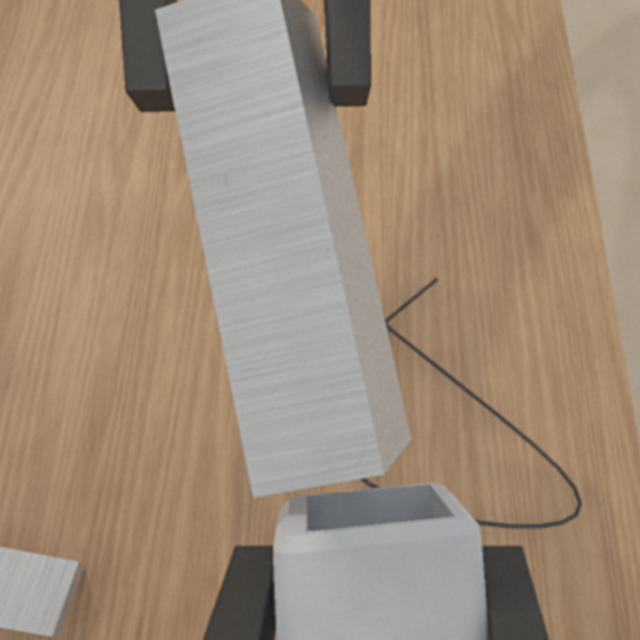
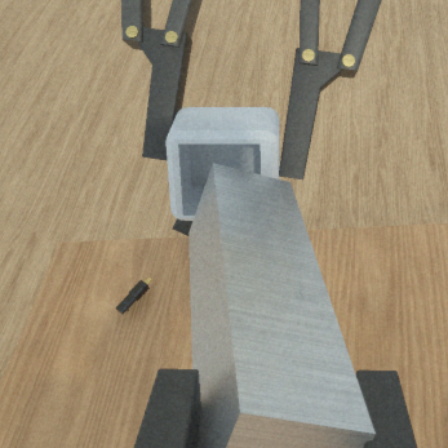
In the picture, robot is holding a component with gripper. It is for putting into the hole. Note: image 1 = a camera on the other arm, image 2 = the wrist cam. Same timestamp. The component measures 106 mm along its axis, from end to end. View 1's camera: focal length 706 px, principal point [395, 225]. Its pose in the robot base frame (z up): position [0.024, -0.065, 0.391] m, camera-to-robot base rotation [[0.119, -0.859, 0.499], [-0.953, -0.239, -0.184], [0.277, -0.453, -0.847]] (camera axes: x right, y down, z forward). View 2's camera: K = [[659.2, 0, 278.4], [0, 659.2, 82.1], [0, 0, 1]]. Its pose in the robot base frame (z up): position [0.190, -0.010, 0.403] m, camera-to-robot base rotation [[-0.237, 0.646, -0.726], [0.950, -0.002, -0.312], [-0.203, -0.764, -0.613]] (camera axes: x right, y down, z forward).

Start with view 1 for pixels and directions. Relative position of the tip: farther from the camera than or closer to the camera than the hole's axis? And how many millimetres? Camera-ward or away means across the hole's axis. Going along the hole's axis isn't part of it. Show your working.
View 1: tip at [337, 466], hole at [374, 505]
View 2: tip at [239, 207], hole at [220, 180]
Let g be the gap along the axis, d the offset away from view 1's camera, and s the offset to the right in view 1
s ≈ -7.4 mm
In view 1 it looks 8.6 mm out along the axis: 0.97 g + 0.24 d + 0.01 s = 8.6
In view 2 it looks 8.0 mm out along the axis: 0.49 g + 0.86 d + 0.15 s = 8.0
Solving: g = 7.4 mm, d = 6.4 mm
Answer: farther, 6.4 mm

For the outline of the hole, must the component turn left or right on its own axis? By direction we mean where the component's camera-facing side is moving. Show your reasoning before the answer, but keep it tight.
Across its tip, its midline runs from [279, 477] to [399, 455]
Matched to the hole, that would run from [274, 483] to [399, 450]
So it's rolled about 20° left
Answer: right

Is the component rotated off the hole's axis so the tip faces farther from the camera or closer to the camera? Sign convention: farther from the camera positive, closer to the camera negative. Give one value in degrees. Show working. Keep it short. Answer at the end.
If it were straight, the component would be seen about 79° from end-on
It's seen about 78° from end-on
Its tail end leans 79 - 78 = 1° closer to the camera, so its tip points farther from the camera
Answer: 1

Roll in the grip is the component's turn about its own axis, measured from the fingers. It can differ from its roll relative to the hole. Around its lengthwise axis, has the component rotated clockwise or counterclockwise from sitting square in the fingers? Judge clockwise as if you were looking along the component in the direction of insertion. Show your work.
Across its tip, its midline runs from [279, 477] to [399, 455]
Square in the fingers, that would run from [274, 483] to [399, 450]
So it's rolled about 20° clockwise
Answer: clockwise

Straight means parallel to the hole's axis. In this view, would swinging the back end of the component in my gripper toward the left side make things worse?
Yes

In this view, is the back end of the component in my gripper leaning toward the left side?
Yes
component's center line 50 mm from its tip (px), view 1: [290, 245]
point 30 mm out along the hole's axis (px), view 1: [365, 361]
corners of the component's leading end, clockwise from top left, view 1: [253, 497], [300, 460], [411, 439], [384, 474]
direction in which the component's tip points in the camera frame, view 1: [0.22, 0.97, -0.10]
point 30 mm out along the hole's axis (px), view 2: [211, 226]
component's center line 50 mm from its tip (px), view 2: [255, 298]
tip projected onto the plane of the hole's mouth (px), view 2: [241, 197]
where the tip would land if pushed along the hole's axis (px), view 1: [339, 501]

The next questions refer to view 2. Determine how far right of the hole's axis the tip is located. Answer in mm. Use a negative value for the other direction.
8.1

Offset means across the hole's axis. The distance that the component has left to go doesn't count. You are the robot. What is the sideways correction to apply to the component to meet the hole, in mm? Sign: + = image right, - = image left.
-8.1 mm

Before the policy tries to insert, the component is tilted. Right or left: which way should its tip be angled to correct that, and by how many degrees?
Right, 9 degrees
